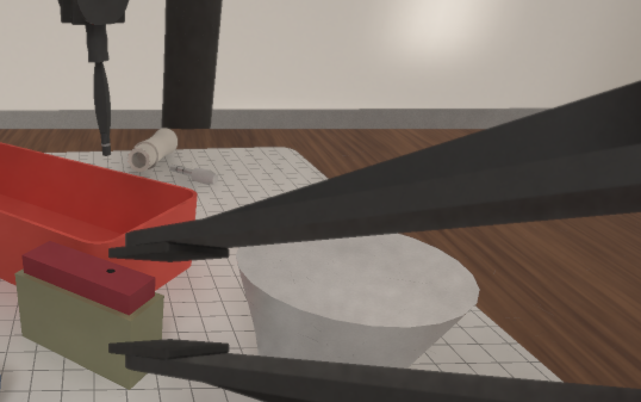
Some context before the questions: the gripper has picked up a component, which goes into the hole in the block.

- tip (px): (106, 154)
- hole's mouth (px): (110, 270)
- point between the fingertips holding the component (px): (92, 23)
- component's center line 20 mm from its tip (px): (102, 105)
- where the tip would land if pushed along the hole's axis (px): (107, 266)
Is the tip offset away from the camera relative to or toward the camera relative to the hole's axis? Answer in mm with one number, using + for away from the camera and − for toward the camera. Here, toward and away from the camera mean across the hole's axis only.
4.4
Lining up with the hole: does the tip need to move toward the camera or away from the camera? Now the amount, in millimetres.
4.4 mm toward
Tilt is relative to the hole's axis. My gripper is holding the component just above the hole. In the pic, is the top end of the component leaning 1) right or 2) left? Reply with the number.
2
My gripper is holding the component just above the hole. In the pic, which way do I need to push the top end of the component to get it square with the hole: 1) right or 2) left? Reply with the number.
1
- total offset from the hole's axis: 4.6 mm
